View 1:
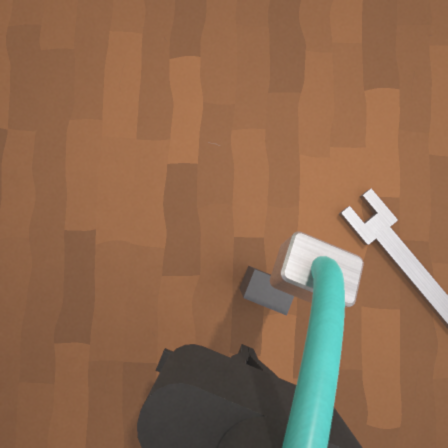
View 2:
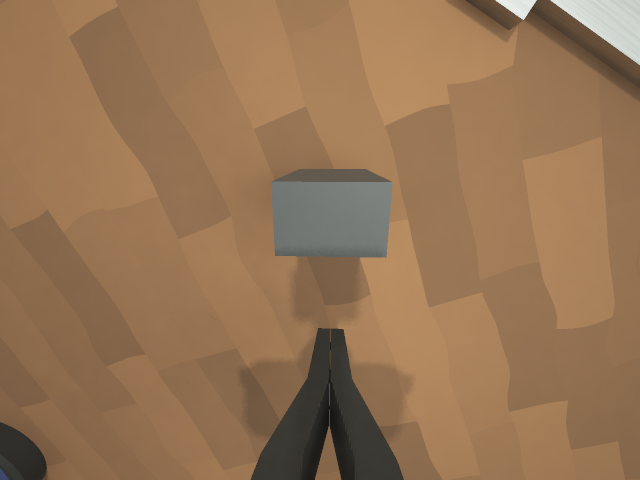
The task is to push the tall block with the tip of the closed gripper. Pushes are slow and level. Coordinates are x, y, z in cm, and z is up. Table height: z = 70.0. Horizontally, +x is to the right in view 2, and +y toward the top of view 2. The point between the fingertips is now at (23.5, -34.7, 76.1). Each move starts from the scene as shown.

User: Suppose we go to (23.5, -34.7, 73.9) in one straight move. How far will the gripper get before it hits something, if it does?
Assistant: All the way

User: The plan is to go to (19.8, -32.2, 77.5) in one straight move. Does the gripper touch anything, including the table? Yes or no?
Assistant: No

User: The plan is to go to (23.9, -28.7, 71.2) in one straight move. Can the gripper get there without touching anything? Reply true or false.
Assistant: false

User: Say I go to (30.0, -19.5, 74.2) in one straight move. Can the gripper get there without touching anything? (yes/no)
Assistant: no

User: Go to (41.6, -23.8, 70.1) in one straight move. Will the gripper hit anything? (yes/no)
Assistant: yes
